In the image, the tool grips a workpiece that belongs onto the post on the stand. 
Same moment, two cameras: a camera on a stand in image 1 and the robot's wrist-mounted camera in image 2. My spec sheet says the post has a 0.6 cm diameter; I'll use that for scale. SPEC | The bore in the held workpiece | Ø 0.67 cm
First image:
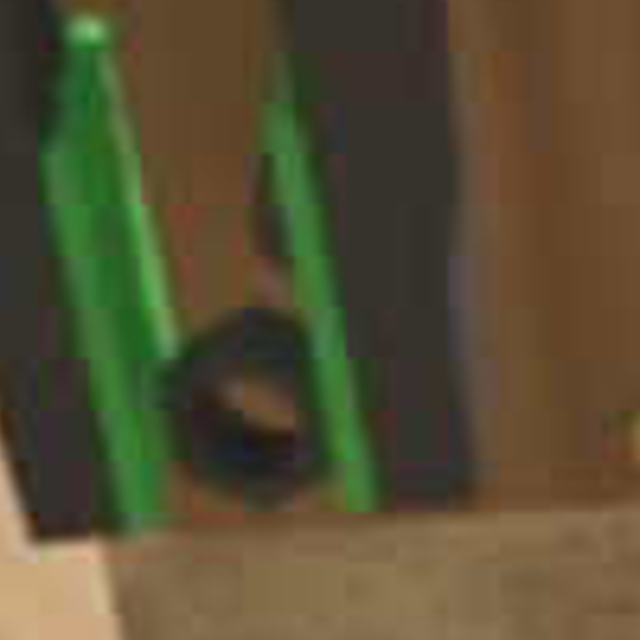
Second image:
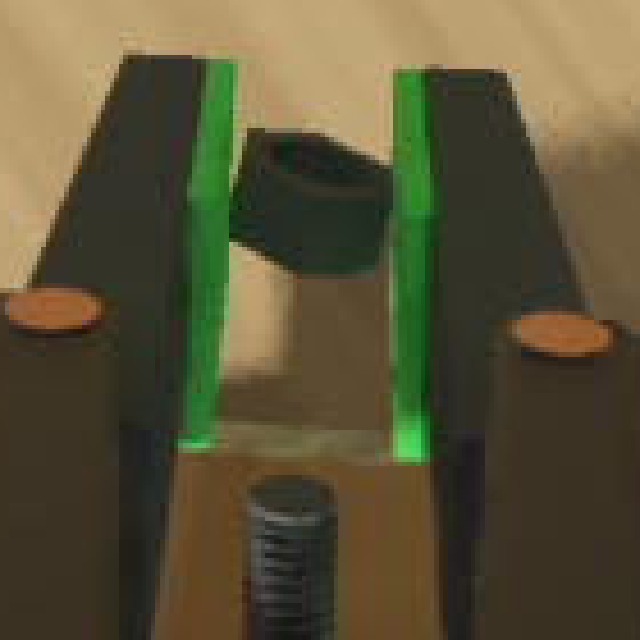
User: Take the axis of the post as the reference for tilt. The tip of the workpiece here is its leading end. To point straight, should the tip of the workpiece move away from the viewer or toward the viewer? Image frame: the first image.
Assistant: away
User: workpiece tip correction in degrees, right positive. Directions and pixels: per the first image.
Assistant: -12
